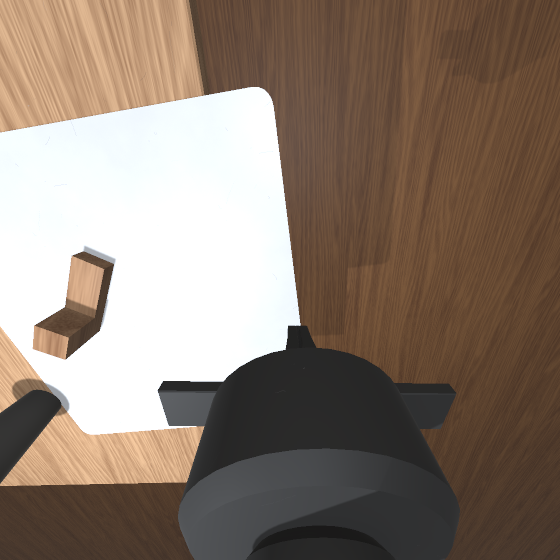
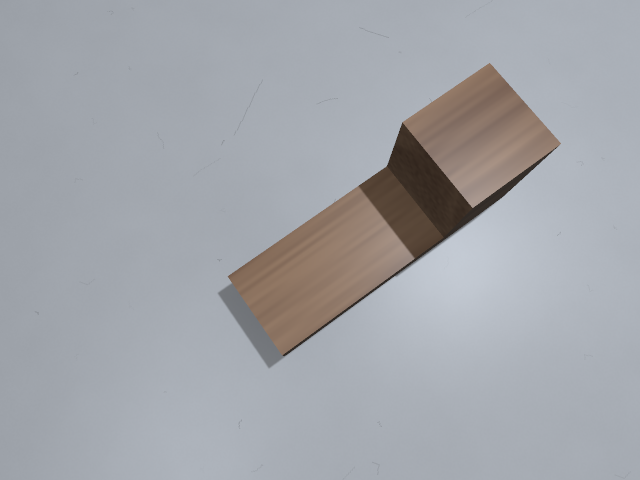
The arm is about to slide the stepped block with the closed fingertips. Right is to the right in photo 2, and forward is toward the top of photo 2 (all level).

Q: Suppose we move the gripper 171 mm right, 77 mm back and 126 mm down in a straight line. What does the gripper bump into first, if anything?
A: Nothing
